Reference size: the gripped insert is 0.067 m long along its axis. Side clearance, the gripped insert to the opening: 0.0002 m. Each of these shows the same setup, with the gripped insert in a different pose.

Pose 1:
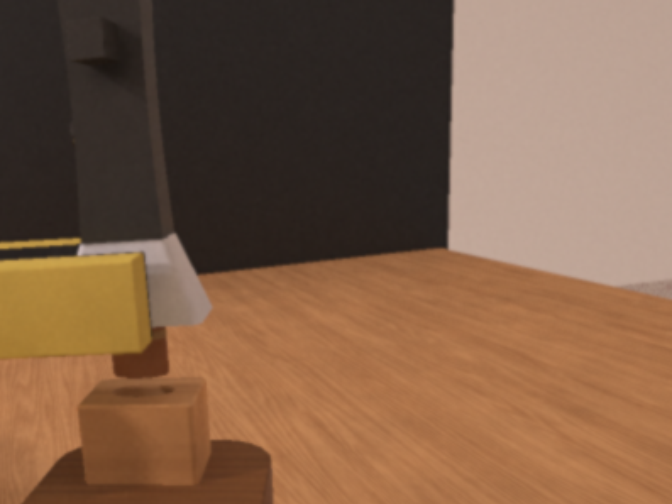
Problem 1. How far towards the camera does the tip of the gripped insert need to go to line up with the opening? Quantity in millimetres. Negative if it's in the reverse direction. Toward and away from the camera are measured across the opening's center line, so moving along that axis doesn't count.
0.0

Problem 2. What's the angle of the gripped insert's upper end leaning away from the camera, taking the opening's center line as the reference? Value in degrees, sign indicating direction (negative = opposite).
0

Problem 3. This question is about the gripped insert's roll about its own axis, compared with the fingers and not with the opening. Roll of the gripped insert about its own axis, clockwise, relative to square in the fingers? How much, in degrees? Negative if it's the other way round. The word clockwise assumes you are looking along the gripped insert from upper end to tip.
0

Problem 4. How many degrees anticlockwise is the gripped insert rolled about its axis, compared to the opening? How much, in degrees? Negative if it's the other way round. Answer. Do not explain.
0

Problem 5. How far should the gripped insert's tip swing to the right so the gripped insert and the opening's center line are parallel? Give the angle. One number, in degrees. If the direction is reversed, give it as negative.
0
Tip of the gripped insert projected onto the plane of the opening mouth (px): (143, 390)

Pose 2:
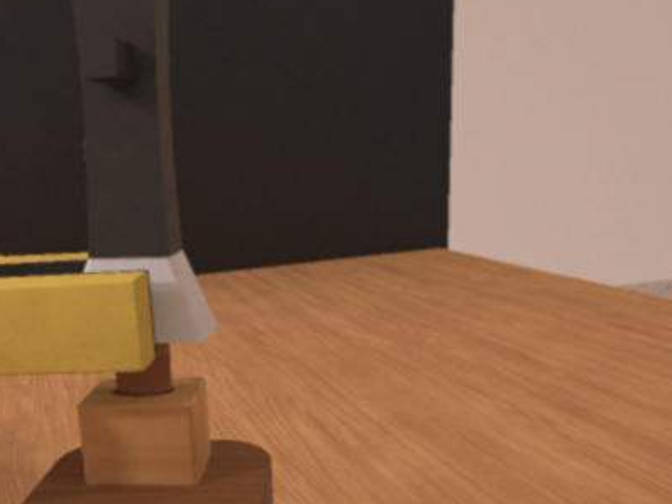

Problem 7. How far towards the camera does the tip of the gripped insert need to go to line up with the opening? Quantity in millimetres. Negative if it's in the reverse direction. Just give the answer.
0.0

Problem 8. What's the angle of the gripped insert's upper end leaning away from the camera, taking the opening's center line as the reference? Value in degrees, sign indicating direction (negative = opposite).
1

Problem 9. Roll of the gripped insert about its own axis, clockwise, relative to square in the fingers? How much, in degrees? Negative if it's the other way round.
0

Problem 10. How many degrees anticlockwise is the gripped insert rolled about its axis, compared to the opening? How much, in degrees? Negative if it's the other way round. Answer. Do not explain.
-2

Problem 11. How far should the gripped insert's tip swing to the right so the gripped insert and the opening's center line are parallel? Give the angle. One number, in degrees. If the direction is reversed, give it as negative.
2
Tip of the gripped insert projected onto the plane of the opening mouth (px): (144, 390)

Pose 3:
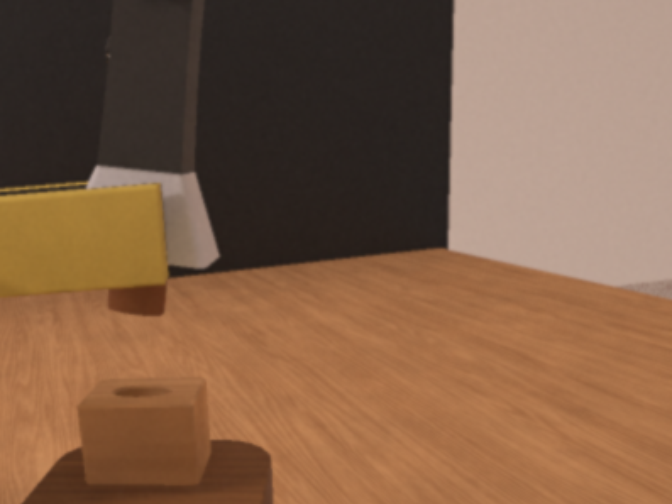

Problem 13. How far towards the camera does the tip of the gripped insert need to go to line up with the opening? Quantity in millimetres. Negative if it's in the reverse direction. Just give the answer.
0.1

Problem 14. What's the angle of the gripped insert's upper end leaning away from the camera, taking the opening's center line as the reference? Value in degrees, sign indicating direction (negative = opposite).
-3

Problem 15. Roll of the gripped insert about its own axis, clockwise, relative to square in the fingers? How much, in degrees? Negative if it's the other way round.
9

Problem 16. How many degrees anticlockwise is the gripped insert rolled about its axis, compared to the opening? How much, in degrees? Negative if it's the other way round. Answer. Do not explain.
-2

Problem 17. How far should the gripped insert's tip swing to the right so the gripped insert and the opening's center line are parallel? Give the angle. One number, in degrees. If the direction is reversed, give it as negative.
10
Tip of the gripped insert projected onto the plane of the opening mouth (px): (143, 390)

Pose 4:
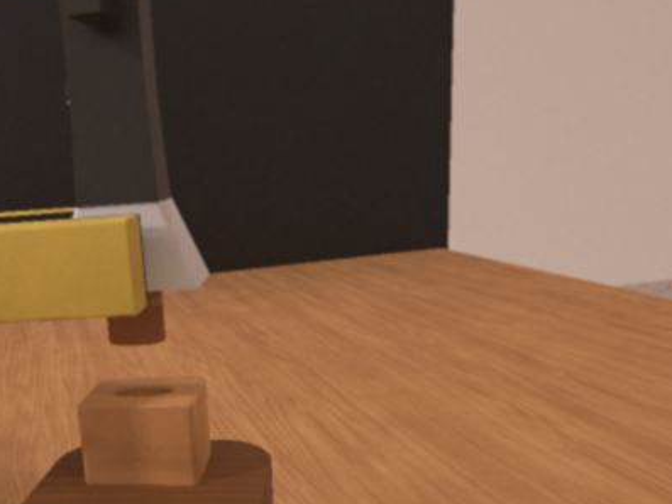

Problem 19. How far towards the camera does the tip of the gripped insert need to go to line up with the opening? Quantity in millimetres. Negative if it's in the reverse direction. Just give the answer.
0.0

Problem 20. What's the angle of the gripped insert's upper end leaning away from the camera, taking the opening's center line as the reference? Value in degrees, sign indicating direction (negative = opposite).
0

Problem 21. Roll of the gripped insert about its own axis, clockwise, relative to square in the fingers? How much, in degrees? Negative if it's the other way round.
-1

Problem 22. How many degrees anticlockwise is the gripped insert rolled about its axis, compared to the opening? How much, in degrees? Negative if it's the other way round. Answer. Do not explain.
0

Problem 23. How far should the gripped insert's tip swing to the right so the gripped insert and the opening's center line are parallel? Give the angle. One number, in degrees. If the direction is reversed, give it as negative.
0
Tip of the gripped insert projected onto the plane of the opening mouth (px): (142, 390)

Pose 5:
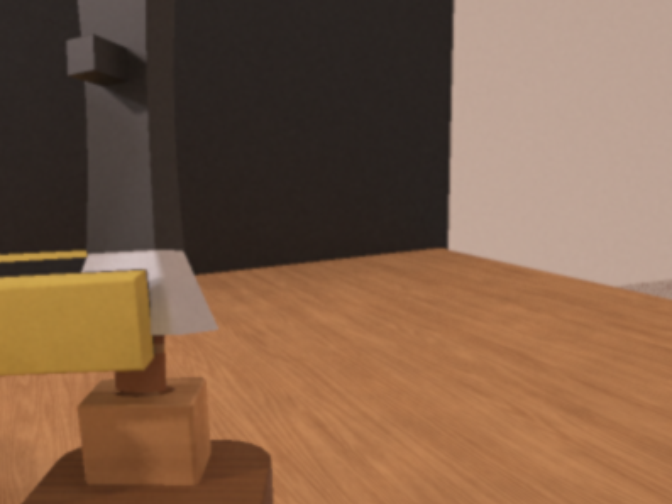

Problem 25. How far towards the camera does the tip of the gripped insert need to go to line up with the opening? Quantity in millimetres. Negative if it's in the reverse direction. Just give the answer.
-1.4

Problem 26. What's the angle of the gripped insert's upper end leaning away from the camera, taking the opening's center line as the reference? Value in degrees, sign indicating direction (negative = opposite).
10

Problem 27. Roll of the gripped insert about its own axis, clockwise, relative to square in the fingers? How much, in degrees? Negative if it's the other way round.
20

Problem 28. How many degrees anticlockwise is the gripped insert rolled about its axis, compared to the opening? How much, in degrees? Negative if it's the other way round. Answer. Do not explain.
-20

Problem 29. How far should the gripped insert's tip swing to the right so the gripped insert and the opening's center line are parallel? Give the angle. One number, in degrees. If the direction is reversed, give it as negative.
3
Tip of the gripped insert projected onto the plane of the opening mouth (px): (140, 393)

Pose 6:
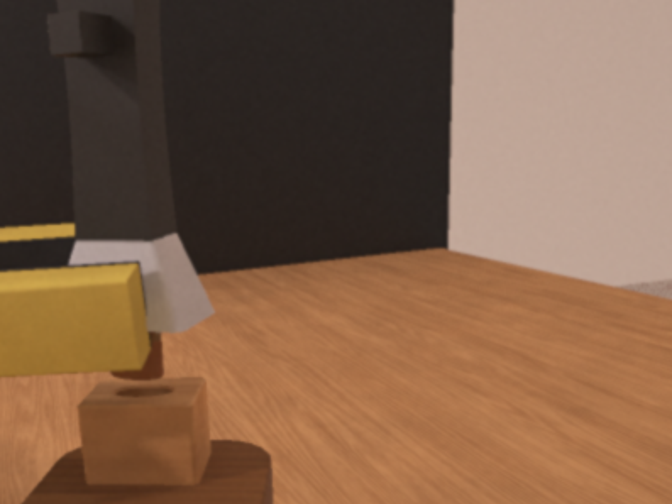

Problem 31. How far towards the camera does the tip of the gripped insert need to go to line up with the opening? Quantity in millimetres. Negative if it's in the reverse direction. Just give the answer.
-2.9

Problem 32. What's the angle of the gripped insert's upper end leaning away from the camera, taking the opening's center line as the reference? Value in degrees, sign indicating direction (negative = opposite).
-2

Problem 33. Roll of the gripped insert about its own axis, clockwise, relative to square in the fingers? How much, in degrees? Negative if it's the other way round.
14

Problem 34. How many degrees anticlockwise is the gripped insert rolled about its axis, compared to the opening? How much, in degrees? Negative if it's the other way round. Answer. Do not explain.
-14

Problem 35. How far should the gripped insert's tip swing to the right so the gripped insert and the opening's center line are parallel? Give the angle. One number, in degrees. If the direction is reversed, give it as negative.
1
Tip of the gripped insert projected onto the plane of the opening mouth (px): (138, 396)

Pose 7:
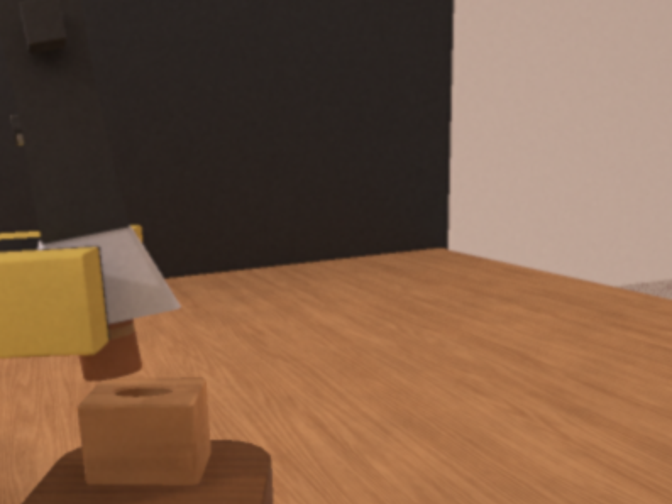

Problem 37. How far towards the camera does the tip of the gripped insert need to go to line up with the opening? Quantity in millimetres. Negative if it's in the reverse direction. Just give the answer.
-5.5

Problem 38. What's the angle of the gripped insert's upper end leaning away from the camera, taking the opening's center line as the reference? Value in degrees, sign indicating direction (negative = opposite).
1

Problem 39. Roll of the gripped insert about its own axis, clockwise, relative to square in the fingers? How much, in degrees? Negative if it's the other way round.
-20

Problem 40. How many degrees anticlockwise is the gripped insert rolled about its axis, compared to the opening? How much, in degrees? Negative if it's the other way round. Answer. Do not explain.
20

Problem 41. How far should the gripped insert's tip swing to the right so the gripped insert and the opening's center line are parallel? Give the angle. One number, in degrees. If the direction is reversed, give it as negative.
-5
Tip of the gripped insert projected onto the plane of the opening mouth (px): (116, 403)

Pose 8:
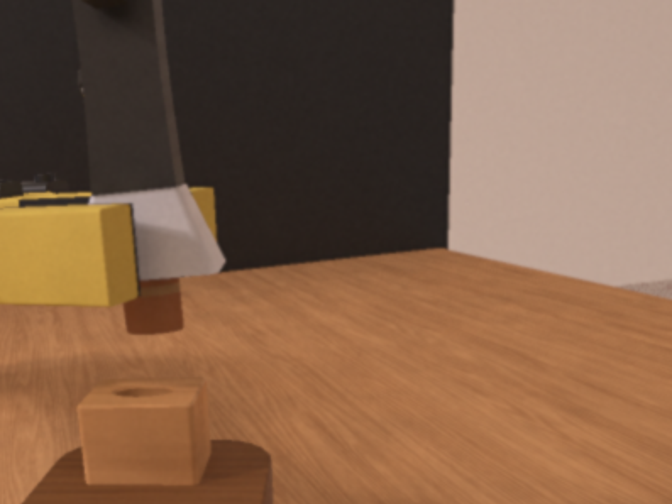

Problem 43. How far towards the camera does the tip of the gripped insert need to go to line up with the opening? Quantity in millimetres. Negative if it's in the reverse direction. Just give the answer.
-0.8

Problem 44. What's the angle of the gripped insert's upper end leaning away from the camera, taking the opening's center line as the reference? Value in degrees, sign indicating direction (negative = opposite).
0

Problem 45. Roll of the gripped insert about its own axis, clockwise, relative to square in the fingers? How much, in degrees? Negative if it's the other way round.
-21

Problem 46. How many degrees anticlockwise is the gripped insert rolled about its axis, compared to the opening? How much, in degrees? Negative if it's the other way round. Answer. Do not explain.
2

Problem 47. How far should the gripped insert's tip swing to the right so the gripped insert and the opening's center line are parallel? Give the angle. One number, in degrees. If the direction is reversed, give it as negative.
-1
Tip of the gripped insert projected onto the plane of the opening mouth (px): (160, 390)
